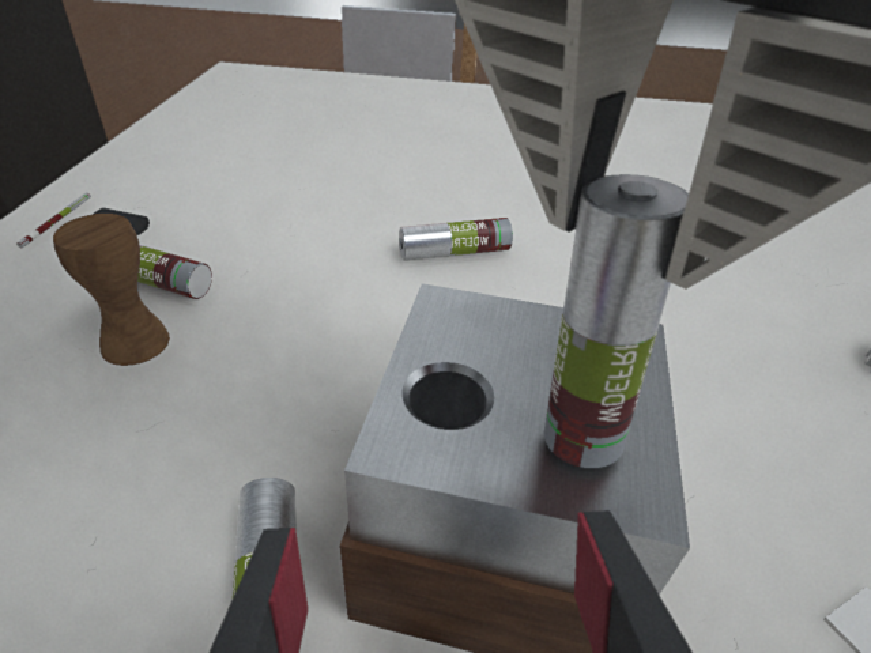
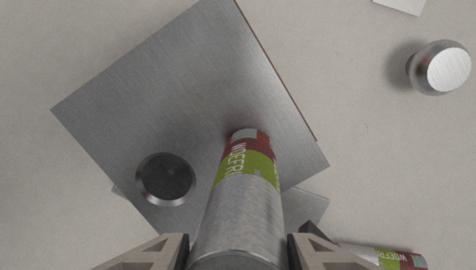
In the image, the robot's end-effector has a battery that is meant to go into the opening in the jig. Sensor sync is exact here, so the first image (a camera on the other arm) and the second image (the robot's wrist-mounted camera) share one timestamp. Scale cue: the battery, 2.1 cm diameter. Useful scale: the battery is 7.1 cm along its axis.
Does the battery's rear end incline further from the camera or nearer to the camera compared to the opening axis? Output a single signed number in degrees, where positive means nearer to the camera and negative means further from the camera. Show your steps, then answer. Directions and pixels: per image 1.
Tip at (583, 438)
50 mm back along its center line: (617, 280)
If it were straight, that would be at (633, 288)
The difference has a component of 5.2 px further from the camera
At about 2.62 px/mm, that's 5.2 / 2.62 = 2.0 mm
Its rear end leans asin(2.0 / 50) = 2° that way, so its tip points nearer to the camera
Final answer: -2

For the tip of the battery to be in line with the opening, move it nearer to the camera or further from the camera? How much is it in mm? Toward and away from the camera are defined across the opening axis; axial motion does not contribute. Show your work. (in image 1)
Image 1: tip at (583, 438), opening at (448, 394)
Image 2: tip at (249, 152), opening at (165, 180)
Let g be the gap along the axis, d the offset away from image 1's camera, and s the offset to the right in image 1
s ≈ 38.8 mm
In image 1 it looks -8.2 mm out along the axis: 0.69 g + 0.72 d - 0.12 s = -8.2
In image 2 it looks -24.7 mm out along the axis: 0.52 g - 0.44 d - 0.73 s = -24.7
Solving: g = 1.5 mm, d = -6.4 mm
Final answer: 6.4 mm further

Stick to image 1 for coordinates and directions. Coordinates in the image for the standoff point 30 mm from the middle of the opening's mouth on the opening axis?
(455, 313)

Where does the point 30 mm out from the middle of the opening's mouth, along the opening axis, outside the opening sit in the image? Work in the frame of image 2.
(144, 222)

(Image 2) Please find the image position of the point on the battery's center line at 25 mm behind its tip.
(246, 180)

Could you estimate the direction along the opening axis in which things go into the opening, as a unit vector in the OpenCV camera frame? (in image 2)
[0.00, -0.32, 0.95]

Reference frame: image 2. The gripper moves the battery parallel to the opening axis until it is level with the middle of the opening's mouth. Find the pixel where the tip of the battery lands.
(249, 150)

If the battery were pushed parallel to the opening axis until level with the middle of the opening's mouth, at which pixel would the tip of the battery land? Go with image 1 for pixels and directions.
(581, 442)
